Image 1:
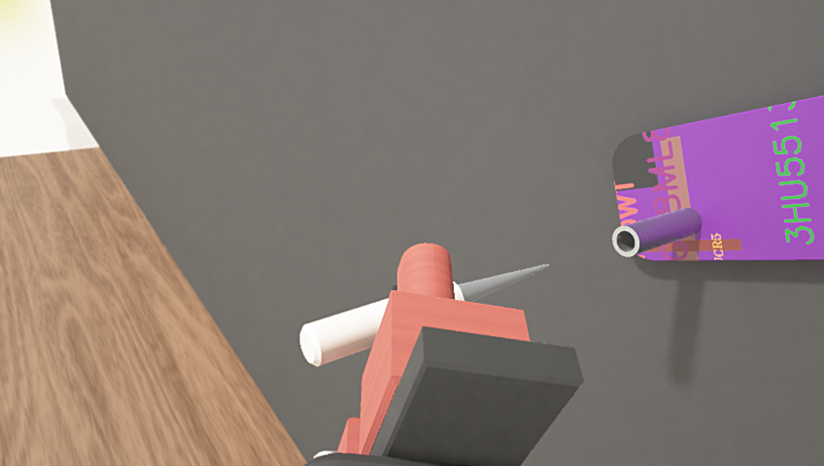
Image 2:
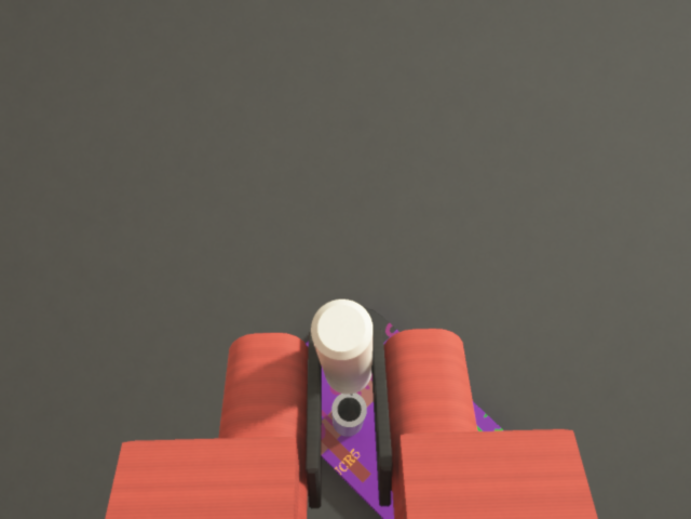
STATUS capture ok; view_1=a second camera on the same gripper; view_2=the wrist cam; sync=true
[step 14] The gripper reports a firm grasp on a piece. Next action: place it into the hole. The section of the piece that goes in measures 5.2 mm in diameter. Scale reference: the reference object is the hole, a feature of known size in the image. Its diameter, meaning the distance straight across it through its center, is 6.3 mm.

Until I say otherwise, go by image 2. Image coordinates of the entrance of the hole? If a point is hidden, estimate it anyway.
[349, 409]

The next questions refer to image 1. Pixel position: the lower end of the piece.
[547, 265]

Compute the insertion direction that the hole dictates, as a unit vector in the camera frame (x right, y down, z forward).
[0.81, -0.19, 0.55]

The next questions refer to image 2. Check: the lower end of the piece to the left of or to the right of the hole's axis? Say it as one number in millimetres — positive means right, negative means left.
0.0

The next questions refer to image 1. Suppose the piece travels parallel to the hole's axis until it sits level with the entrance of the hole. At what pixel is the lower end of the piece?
[625, 241]

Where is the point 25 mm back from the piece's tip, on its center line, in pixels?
[472, 291]

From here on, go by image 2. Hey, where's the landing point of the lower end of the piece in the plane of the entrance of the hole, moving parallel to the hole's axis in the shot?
[349, 409]

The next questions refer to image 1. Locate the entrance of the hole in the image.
[625, 241]

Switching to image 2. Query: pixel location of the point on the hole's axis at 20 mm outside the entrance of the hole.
[350, 400]

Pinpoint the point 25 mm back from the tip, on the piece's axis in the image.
[348, 375]

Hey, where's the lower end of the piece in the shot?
[351, 393]

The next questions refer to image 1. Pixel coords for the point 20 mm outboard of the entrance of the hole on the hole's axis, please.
[579, 256]

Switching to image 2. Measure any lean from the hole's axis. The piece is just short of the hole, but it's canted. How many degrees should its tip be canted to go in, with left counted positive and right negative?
+2°

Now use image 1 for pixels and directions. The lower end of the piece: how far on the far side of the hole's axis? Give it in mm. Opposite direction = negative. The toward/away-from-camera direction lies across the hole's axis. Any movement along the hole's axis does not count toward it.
0.0
